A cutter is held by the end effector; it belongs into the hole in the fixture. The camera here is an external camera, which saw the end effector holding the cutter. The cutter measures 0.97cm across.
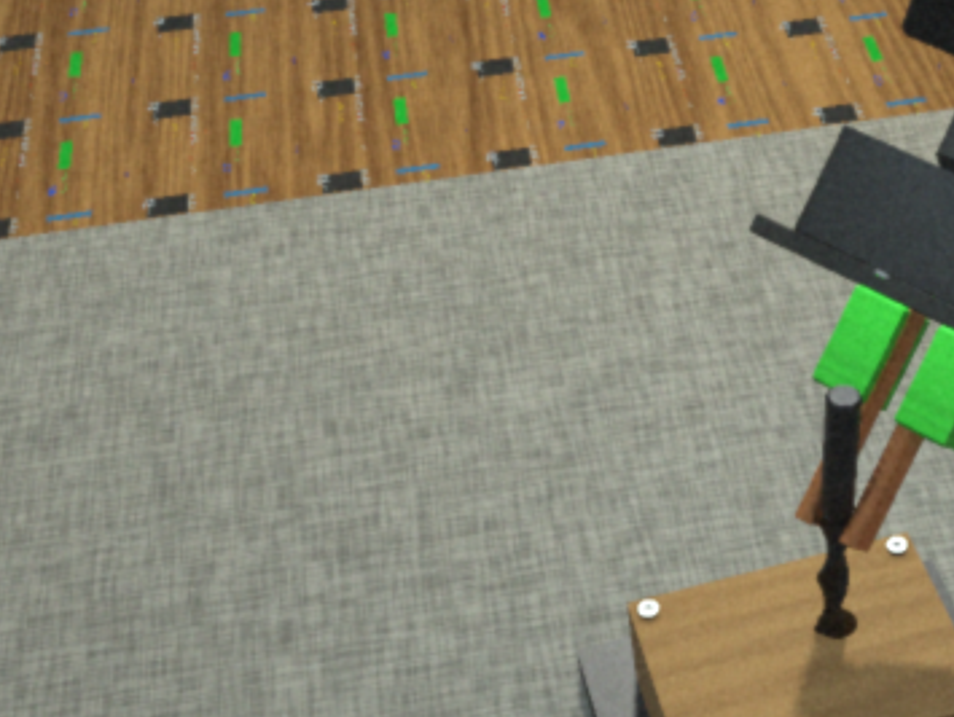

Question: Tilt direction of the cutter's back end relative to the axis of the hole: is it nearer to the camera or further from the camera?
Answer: nearer
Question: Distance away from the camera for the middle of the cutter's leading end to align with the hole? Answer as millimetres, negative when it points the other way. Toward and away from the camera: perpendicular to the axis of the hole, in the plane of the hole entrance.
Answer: +4
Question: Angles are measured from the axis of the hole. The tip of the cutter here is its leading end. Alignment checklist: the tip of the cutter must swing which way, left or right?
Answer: right
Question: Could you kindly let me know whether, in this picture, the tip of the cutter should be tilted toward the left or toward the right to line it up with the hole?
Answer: The tip should be tilted toward the right.
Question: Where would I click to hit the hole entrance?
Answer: (837, 623)
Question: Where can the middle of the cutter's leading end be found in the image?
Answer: (829, 630)
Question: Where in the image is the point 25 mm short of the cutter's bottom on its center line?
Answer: (832, 577)
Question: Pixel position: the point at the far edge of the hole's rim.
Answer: (837, 607)
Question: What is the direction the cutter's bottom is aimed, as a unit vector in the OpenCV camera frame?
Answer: [-0.03, 0.70, 0.72]
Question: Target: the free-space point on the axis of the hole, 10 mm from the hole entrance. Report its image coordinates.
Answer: (837, 601)
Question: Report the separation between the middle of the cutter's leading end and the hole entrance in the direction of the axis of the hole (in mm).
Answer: 1 mm
